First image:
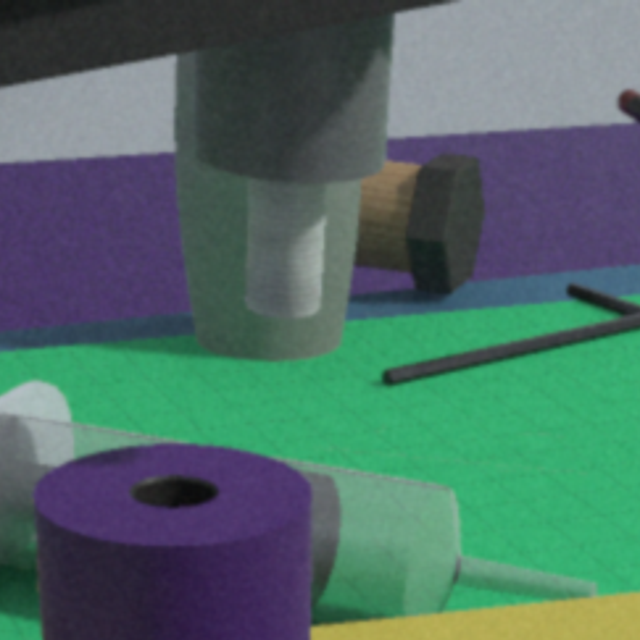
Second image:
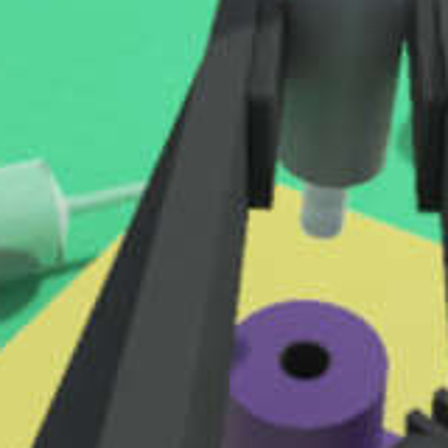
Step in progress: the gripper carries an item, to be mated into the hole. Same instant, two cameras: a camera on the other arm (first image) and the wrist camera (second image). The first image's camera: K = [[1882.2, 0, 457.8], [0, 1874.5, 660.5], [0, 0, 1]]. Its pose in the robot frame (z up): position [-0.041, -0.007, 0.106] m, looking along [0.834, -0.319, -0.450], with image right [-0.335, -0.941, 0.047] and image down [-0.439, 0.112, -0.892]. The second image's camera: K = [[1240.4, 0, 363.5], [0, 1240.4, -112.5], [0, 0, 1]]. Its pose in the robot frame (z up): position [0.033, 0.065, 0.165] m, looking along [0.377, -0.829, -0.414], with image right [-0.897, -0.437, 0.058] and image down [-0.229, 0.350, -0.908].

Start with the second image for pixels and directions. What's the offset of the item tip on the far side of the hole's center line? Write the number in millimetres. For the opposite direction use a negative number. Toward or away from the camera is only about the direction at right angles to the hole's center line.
9
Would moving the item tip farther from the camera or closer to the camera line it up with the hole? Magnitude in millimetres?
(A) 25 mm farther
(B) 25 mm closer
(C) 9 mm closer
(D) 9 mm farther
C
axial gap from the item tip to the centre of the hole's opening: 12 mm
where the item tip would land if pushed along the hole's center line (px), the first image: (281, 467)
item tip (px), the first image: (282, 306)
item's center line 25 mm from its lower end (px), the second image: (345, 44)
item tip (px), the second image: (321, 225)
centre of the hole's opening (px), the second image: (304, 359)
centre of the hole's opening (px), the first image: (174, 491)
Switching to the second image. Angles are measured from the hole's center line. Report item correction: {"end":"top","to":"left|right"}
{"end":"top","to":"left"}
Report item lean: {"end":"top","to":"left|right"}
{"end":"top","to":"right"}
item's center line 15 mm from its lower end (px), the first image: (292, 88)
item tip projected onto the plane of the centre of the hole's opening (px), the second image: (317, 304)
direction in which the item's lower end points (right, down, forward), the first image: [-0.09, 0.87, 0.49]
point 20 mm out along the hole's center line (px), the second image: (311, 220)
